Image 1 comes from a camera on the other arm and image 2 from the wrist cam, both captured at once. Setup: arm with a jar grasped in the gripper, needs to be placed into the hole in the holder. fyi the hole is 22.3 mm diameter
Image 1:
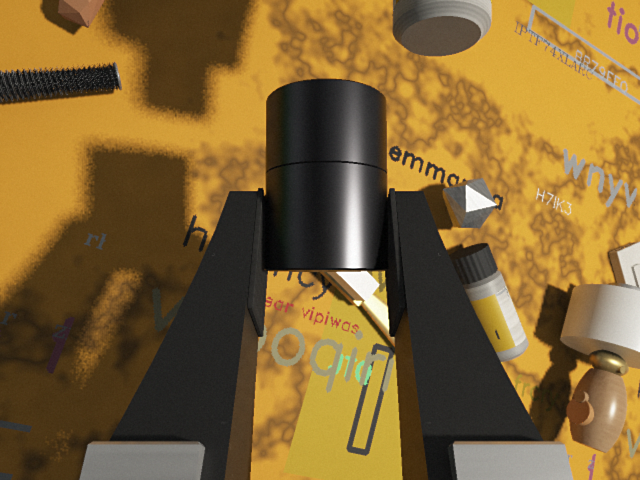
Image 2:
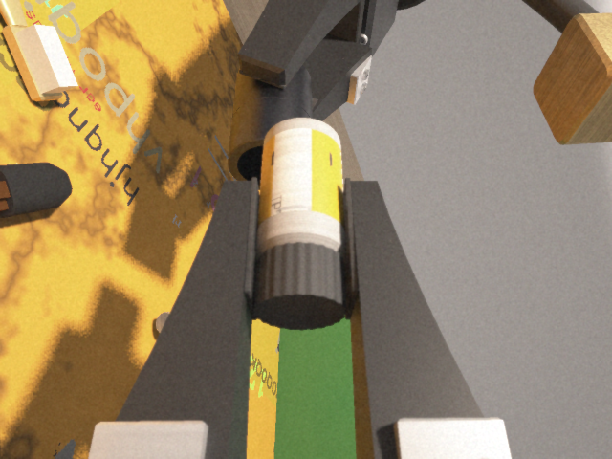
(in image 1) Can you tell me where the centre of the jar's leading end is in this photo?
(440, 37)
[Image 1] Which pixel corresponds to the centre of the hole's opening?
(326, 102)
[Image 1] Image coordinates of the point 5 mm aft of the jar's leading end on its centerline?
(440, 16)
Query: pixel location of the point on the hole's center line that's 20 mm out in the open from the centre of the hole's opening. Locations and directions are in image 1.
(326, 22)
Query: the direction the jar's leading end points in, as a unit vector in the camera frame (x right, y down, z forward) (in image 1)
[-0.04, 1.00, -0.09]
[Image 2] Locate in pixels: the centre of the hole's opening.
(270, 167)
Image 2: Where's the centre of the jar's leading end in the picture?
(302, 141)
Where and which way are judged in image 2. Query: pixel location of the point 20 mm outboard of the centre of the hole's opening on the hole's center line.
(268, 218)
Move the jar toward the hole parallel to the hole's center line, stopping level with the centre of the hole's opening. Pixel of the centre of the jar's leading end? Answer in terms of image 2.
(302, 113)
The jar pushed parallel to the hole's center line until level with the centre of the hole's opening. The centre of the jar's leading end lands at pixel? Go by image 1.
(441, 84)
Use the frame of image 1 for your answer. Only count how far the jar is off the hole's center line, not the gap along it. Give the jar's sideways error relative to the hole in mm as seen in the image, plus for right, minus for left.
+26.1 mm
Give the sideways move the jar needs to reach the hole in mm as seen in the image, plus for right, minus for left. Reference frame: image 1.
-26.1 mm
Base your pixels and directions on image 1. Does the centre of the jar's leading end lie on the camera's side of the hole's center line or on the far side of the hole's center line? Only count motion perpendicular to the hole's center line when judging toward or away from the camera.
camera's side
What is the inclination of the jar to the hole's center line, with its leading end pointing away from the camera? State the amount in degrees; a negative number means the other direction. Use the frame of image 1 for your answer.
-1
